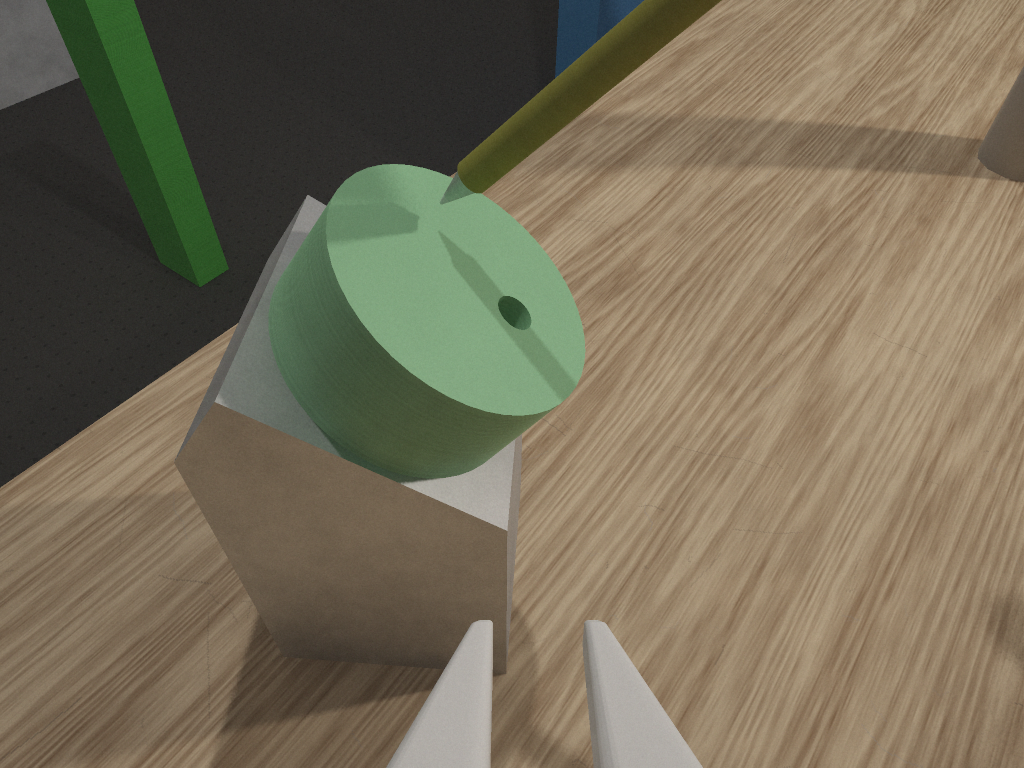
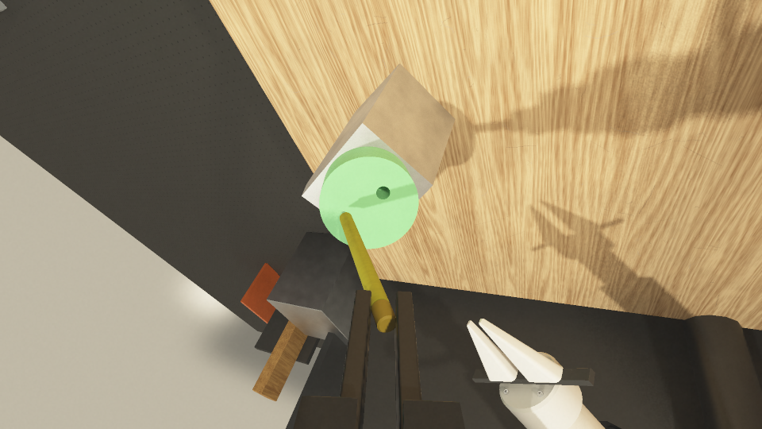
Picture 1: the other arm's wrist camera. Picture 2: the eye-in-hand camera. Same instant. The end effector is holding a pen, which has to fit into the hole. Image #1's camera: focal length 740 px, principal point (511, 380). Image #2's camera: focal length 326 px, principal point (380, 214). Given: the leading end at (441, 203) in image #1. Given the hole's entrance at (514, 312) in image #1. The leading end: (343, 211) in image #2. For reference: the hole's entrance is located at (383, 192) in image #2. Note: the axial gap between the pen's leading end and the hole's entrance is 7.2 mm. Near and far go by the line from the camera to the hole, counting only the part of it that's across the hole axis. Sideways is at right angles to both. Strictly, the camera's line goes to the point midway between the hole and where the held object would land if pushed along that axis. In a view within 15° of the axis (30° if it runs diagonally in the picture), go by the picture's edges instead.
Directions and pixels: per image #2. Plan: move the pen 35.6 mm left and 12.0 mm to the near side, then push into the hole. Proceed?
No. That move goes the wrong way. Swing the pen's rear end 10° left, pivoting on its leading end. Move the pen 35.6 mm right and 12.0 mm to the near side. Then slide it straight in.
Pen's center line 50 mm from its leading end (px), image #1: (564, 99)
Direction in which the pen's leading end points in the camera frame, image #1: [-0.67, 0.35, 0.66]
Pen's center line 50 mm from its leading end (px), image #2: (353, 237)
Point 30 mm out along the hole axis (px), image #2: (386, 206)
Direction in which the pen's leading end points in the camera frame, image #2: [-0.25, -0.39, 0.89]
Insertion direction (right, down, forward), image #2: [-0.07, -0.41, 0.91]
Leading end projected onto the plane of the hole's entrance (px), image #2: (343, 208)
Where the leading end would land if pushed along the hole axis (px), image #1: (428, 219)

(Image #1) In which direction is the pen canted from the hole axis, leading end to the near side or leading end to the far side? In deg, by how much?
Far side, 5°

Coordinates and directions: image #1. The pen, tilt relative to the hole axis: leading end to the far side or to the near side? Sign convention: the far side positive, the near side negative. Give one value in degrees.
+5

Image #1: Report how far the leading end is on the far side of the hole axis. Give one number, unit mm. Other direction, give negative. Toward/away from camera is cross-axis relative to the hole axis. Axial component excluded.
+4.9
